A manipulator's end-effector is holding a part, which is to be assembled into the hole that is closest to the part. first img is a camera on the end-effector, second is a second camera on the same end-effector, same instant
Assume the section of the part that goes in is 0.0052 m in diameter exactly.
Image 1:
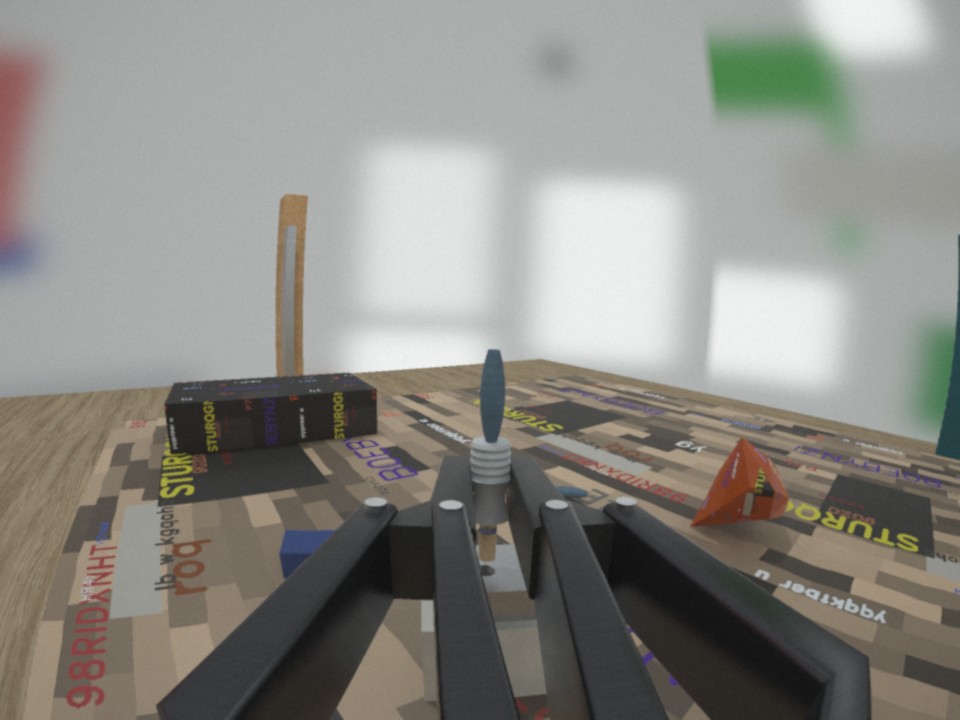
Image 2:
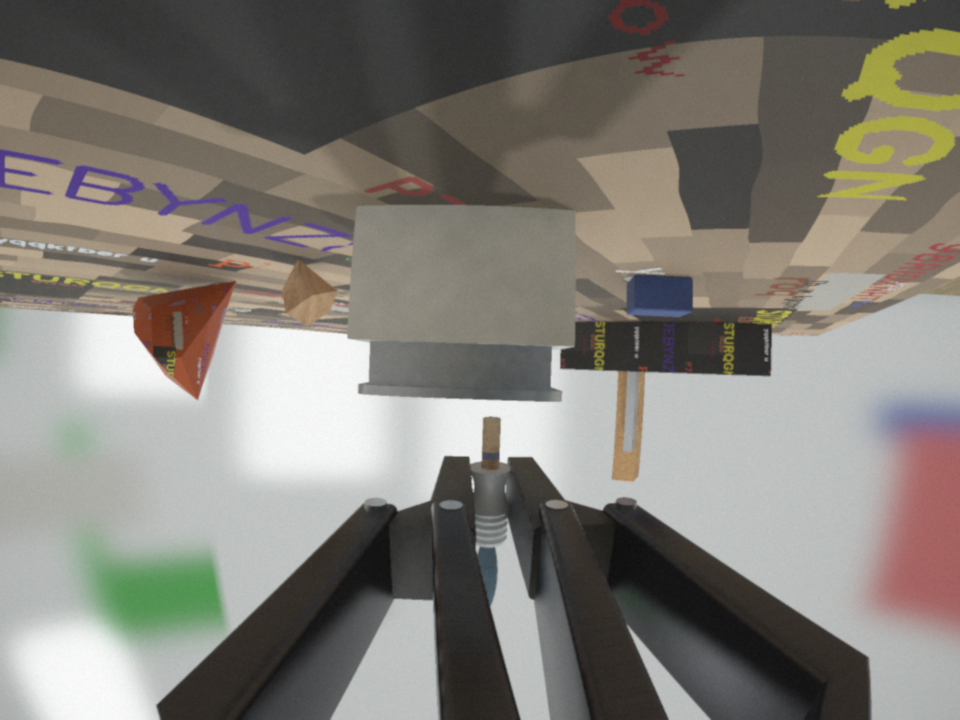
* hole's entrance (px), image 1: (485, 570)
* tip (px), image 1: (486, 558)
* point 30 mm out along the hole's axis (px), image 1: (490, 485)
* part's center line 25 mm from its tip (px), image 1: (489, 483)
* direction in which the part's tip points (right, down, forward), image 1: [-0.03, 1.00, 0.07]
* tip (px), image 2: (491, 417)
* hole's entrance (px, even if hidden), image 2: (492, 397)
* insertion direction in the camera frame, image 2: [0.03, -1.00, 0.01]
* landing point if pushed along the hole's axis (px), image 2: (492, 397)
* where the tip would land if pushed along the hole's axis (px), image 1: (486, 572)
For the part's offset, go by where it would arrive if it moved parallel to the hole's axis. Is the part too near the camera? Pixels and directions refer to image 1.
Yes
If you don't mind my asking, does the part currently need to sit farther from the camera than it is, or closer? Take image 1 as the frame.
farther
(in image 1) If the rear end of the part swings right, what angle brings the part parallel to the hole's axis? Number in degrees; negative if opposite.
+1
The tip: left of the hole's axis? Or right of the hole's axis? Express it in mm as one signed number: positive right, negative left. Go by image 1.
+0.2
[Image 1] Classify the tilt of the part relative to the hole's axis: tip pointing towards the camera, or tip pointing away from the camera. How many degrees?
4° towards
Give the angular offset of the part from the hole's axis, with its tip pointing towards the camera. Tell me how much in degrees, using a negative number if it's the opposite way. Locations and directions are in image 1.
+4
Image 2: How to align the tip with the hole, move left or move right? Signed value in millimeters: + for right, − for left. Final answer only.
0.0
